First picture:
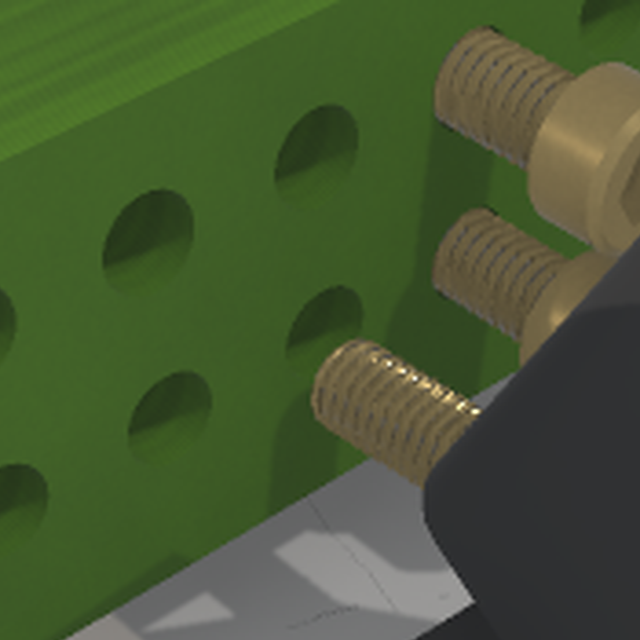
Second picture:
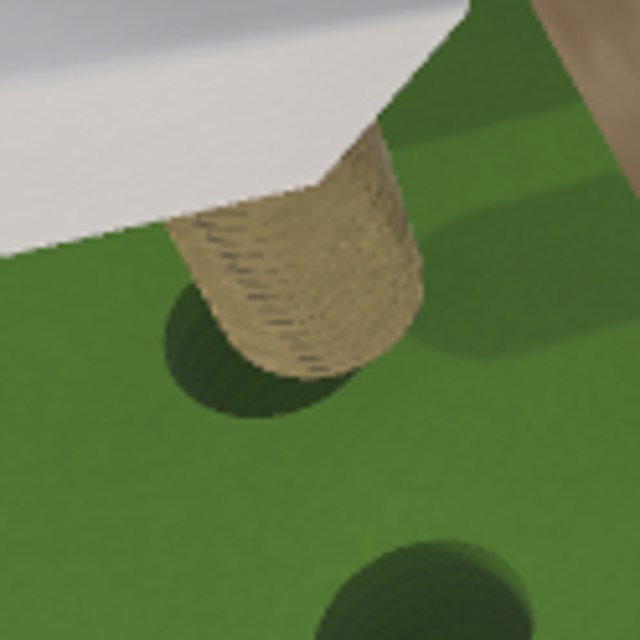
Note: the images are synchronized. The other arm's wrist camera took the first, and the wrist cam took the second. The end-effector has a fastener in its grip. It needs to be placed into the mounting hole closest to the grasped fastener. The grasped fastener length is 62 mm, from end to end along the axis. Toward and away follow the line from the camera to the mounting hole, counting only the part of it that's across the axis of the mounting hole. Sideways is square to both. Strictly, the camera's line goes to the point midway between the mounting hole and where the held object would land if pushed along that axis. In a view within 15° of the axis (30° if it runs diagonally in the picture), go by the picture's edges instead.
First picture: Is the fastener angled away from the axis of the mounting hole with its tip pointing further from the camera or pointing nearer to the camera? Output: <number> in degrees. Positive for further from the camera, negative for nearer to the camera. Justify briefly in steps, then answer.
If it were straight, the fastener would be seen about 53° from end-on
It's seen about 51° from end-on
Its tail end leans 53 - 51 = 2° nearer to the camera, so its tip points further from the camera
So: 2

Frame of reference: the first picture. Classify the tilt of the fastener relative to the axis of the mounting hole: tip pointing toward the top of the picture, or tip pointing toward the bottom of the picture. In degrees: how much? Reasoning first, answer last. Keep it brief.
Tip at [344, 381]
10 mm back along its center line: [411, 423]
If it were straight, that would be at [409, 427]
The difference has a component of 4.3 px toward the top of the picture
At about 10.19 px/mm, that's 4.3 / 10.19 = 0.4 mm
Its tail end leans asin(0.4 / 10) = 2° that way, so its tip points toward the bottom of the picture
So: down, 2 degrees

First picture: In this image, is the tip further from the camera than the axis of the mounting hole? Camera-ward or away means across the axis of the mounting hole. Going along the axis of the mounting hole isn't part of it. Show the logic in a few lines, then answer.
The first picture: tip at [344, 381], mounting hole at [324, 333]
The second picture: tip at [326, 296], mounting hole at [274, 327]
Let g be the gap along the axis, d the offset away from the first picture's camera, and s the offset downward in the first picture
s ≈ 2.8 mm
In the first picture it looks 4.3 mm out along the axis: 0.78 g + 0.62 d - 0.01 s = 4.3
In the second picture it looks 2.7 mm across the axis (right is positive): 0.71 d + 0.71 s = 2.7
Solving: g = 4.8 mm, d = 1.0 mm
So: yes
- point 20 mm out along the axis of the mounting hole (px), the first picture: [457, 425]
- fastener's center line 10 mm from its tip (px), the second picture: [295, 224]
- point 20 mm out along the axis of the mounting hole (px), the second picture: [223, 180]
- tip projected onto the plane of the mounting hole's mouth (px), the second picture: [335, 327]
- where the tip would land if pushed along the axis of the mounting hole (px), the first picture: [314, 360]
